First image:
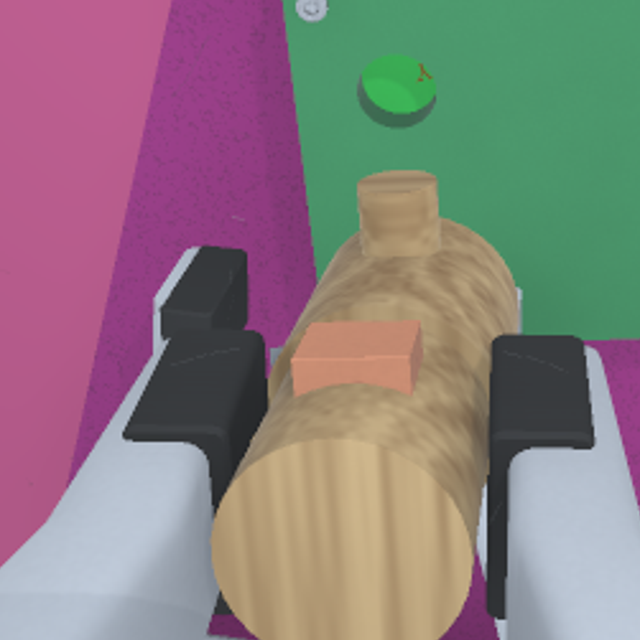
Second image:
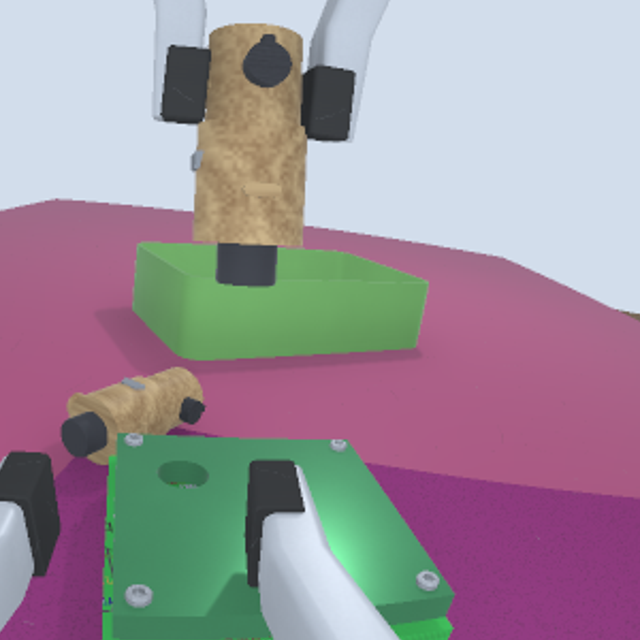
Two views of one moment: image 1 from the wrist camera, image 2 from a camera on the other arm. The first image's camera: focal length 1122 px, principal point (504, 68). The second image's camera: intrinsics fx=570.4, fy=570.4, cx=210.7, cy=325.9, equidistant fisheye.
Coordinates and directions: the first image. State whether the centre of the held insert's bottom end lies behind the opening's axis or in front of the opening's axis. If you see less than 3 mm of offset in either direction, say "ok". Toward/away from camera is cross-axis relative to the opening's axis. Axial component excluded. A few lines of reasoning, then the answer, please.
The first image: tip at (428, 279), opening at (396, 91)
The second image: tip at (245, 283), opening at (183, 473)
Let g be the gap along the axis, d the offset away from the first image's camera, and s the offset to the right in the first image
s ≈ 10.9 mm
In the first image it looks 24.8 mm out along the axis: 0.37 g + 0.93 d - 0.06 s = 24.8
In the second image it looks 47.2 mm out along the axis: 0.85 g - 0.52 d - 0.06 s = 47.2
Solving: g = 58.7 mm, d = 4.0 mm
Answer: behind
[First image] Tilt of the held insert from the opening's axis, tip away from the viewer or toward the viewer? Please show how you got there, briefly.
If it were straight, the held insert would be seen about 31° from end-on
It's seen about 24° from end-on
Its rear end leans 31 - 24 = 7° toward the viewer, so its tip points away from the viewer
Answer: away
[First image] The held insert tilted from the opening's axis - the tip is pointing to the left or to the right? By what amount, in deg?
right, 5°
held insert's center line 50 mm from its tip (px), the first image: (365, 480)
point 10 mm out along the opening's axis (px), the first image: (391, 111)
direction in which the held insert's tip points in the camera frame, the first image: [0.06, -0.22, 0.97]
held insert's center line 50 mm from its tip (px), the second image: (254, 83)
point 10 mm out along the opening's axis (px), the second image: (186, 444)
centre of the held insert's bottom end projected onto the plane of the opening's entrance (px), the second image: (218, 486)
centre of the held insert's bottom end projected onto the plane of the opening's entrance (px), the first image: (449, 120)
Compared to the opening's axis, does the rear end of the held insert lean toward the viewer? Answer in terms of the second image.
no
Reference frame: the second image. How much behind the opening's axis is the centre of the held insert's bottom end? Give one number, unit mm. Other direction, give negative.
-4.6
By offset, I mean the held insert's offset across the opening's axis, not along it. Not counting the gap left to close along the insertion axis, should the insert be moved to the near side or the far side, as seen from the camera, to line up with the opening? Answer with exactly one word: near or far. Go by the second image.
far
